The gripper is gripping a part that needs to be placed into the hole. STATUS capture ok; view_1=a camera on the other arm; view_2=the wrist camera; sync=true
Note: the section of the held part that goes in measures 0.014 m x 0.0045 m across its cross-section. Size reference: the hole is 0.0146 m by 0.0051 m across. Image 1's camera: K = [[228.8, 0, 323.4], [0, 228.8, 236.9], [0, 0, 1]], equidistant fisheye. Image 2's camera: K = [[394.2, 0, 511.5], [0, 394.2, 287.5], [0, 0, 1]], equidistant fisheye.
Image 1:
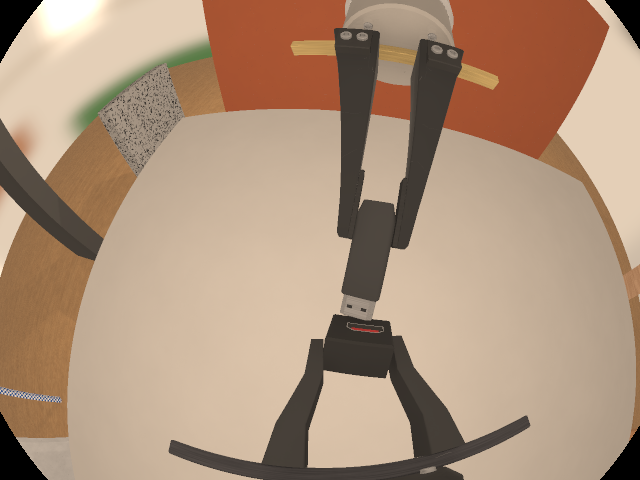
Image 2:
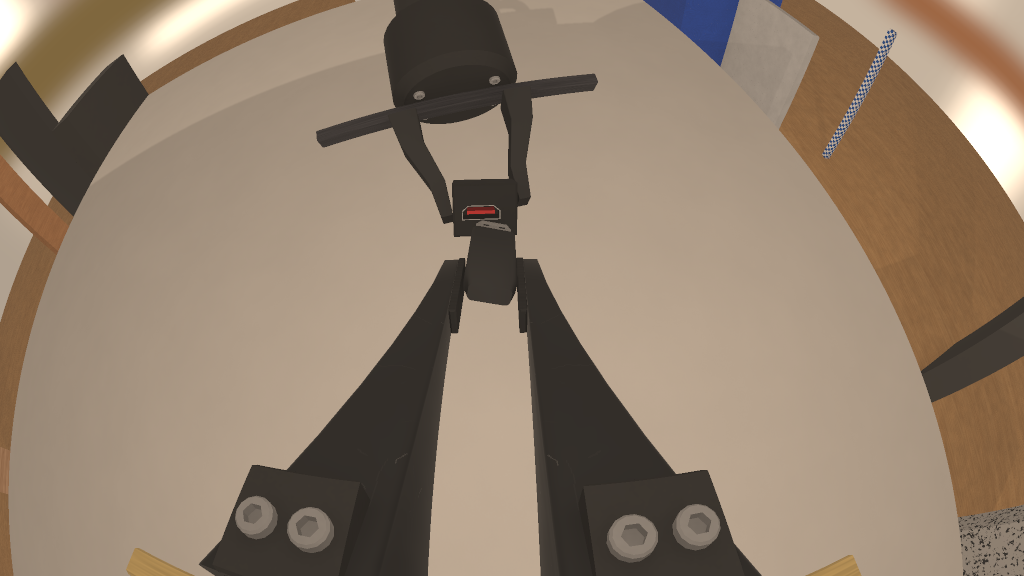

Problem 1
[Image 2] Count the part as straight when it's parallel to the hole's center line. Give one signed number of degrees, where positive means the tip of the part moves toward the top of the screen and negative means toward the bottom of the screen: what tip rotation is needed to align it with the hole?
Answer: -10
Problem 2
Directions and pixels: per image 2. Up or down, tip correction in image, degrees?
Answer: Down 10°
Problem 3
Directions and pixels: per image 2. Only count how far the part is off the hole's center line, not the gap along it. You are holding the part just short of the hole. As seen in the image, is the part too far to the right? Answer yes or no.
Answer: Yes
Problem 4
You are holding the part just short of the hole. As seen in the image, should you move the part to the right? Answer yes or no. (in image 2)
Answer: No
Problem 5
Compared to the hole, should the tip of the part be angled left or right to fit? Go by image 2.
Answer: Left.
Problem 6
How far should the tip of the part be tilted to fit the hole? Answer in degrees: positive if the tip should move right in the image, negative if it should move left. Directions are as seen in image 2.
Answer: -5°
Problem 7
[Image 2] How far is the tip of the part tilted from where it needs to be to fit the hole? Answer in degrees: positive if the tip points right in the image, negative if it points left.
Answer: +5°
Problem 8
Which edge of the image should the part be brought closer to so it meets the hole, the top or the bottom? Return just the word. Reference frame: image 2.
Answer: top
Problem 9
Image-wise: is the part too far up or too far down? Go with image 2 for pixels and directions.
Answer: Too far down
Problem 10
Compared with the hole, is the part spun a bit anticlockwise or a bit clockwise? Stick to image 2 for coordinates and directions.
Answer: clockwise
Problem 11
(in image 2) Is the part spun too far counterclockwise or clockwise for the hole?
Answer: Clockwise
